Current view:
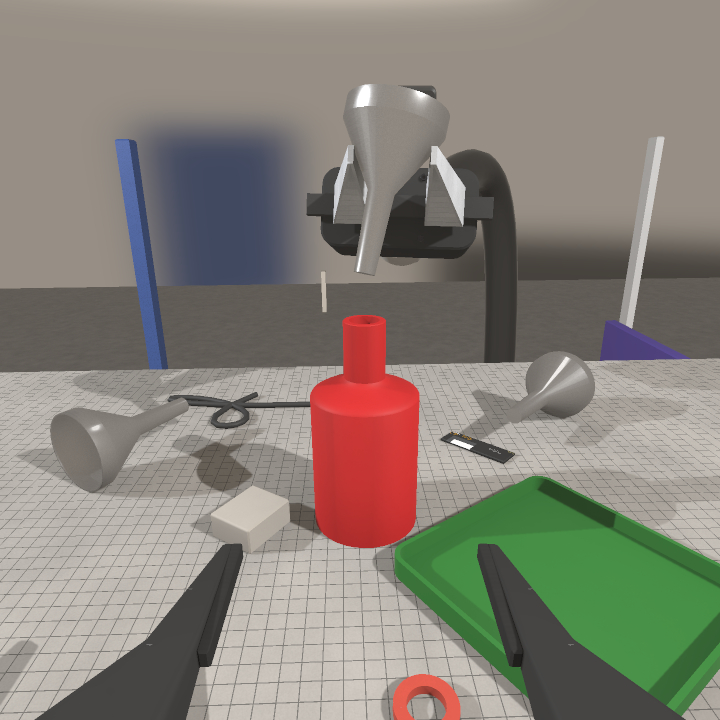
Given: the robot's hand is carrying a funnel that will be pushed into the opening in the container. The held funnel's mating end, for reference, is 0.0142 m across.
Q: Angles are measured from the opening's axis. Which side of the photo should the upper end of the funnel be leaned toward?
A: The left.
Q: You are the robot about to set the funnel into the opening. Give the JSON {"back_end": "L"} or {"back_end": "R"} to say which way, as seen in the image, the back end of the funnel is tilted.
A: {"back_end": "R"}
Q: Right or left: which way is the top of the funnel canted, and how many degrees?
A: Right, 12 degrees
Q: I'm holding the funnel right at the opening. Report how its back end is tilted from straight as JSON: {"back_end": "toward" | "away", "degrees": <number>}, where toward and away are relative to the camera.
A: {"back_end": "away", "degrees": 14}
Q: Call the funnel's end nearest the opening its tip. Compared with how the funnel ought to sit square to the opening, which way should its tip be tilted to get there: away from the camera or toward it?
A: Away from the camera
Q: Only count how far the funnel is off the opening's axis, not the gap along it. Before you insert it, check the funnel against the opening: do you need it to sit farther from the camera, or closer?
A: Closer
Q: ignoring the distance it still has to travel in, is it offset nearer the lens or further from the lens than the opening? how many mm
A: further from the lens, 14.4 mm
